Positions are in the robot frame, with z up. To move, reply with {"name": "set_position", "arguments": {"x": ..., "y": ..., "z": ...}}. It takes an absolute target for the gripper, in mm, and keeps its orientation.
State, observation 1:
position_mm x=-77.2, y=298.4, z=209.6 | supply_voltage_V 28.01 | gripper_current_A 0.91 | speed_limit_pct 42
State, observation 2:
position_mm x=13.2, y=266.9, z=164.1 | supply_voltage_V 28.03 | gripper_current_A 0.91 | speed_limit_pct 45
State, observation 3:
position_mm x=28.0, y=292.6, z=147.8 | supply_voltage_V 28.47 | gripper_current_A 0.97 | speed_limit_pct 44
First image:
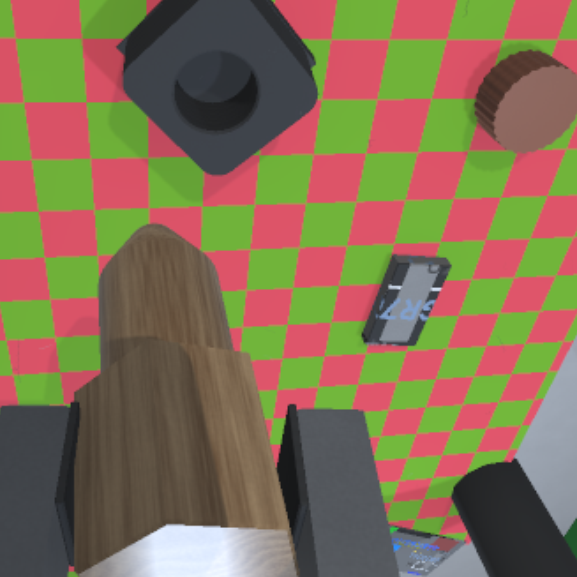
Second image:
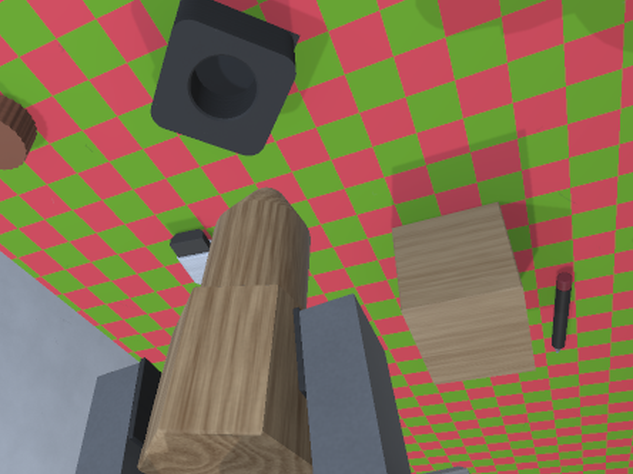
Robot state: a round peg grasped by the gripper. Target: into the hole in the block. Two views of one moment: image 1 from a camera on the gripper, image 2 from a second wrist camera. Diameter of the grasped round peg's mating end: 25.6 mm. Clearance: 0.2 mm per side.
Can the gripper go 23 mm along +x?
{"name": "set_position", "arguments": {"x": 51.0, "y": 292.6, "z": 147.8}}
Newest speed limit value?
44%
